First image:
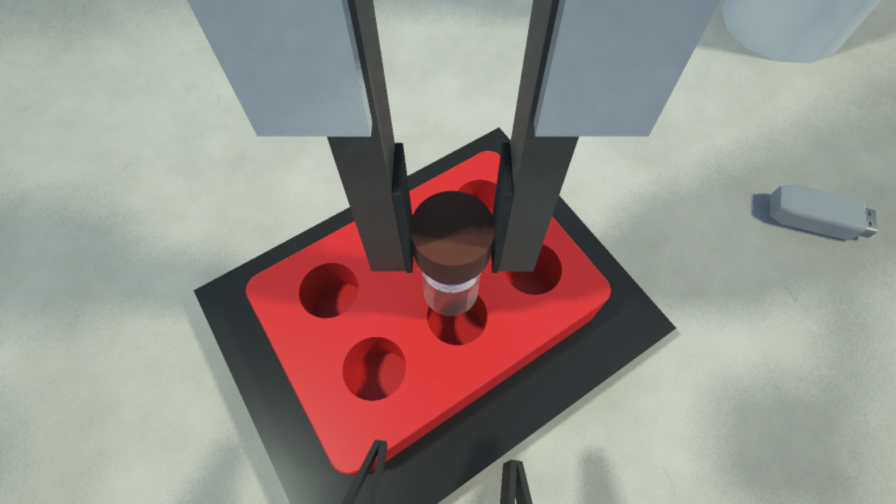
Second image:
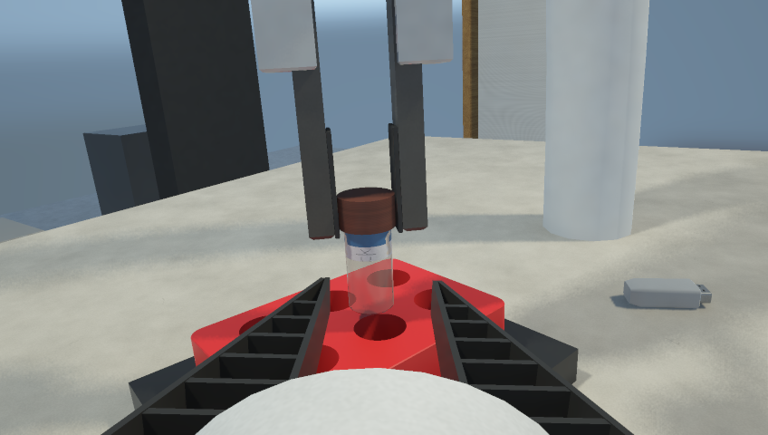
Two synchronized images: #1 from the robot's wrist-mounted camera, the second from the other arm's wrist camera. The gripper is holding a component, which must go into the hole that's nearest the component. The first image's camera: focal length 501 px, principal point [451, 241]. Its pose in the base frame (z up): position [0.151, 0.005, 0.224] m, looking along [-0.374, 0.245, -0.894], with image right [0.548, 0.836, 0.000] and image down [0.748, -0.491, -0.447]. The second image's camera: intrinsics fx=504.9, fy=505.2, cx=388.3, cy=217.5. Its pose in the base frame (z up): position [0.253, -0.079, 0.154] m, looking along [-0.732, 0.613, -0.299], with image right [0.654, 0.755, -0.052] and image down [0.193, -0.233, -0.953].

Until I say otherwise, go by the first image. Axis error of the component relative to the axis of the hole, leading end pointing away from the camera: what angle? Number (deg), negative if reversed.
0
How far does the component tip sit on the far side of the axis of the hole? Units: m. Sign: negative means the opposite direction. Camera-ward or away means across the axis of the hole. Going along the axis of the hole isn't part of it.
0.0068
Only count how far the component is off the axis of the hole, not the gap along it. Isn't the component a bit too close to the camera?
No
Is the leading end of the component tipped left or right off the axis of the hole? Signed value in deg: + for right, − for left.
-1
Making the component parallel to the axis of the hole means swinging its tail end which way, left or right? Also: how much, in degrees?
Left, 1 degree
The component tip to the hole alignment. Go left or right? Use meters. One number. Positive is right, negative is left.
0.0026
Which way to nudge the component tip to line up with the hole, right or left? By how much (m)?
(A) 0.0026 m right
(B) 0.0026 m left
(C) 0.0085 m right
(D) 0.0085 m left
A
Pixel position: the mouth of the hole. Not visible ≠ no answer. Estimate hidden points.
[457, 315]
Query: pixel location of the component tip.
[450, 291]
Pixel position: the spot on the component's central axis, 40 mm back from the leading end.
[452, 241]
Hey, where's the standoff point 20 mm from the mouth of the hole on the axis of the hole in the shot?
[457, 296]
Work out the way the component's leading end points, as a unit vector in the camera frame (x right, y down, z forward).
[-0.01, 0.45, 0.89]
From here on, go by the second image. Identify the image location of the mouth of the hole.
[380, 326]
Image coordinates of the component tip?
[371, 305]
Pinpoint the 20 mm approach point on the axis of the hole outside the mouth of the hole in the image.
[377, 283]
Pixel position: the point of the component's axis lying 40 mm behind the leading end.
[366, 216]
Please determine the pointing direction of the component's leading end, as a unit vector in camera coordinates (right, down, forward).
[0.04, 0.95, 0.30]
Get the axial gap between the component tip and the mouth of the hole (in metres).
0.0069 m
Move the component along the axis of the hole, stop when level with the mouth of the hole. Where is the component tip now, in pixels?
[372, 319]
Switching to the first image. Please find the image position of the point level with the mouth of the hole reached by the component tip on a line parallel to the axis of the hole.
[450, 297]
